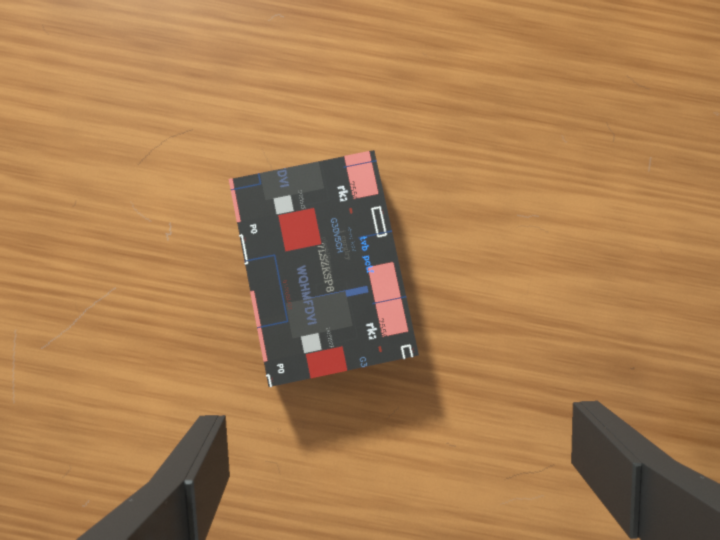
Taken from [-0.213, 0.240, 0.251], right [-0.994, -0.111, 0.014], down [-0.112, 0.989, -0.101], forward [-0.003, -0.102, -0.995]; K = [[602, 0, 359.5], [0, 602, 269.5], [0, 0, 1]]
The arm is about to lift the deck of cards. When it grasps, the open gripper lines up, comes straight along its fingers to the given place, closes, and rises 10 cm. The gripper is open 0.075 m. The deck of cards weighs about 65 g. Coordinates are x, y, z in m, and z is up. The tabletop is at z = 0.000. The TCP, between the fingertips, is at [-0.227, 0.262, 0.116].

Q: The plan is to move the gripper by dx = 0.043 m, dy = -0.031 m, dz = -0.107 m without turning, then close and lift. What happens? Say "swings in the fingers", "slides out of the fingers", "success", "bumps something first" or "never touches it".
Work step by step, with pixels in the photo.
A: Open fingertips: [184, 304] and [372, 297]
Their height above the table: 0.010 m
Way in: a finger hits the deck of cards at [388, 320].
Answer: bumps something first

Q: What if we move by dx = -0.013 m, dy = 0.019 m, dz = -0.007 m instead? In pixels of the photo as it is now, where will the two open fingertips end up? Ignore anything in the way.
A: [279, 530] and [609, 516]

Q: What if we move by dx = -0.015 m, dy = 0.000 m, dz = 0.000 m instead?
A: [296, 453] and [638, 440]

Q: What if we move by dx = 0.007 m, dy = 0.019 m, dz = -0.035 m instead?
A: [218, 488] and [492, 477]

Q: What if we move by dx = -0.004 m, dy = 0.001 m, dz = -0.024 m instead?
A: [261, 434] and [552, 423]

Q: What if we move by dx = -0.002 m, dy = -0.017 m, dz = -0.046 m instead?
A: [274, 357] and [525, 348]

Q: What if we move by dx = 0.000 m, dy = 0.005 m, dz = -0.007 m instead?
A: [231, 463] and [558, 450]
